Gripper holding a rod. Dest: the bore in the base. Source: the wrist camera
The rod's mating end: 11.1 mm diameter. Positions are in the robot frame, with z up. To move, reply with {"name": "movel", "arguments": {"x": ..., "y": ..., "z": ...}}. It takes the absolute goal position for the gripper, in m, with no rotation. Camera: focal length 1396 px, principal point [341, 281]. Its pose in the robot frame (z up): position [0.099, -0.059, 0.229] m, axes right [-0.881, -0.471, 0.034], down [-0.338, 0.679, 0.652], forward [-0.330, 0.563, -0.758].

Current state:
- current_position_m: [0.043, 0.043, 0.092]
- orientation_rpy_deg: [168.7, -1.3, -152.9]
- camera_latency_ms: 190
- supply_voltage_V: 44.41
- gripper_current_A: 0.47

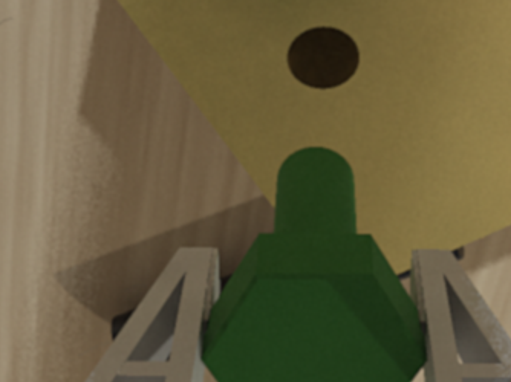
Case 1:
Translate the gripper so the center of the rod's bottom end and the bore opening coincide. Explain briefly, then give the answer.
Now at [0.043, 0.043, 0.092]
Move by [0.000, -0.004, -0.028]
x: 0.043 + 0.000 = 0.043
y: 0.043 - 0.004 = 0.039
z: 0.092 - 0.028 = 0.064
Answer: {"name": "movel", "arguments": {"x": 0.043, "y": 0.039, "z": 0.064}}

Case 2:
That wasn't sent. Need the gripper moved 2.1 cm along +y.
{"name": "movel", "arguments": {"x": 0.043, "y": 0.064, "z": 0.092}}
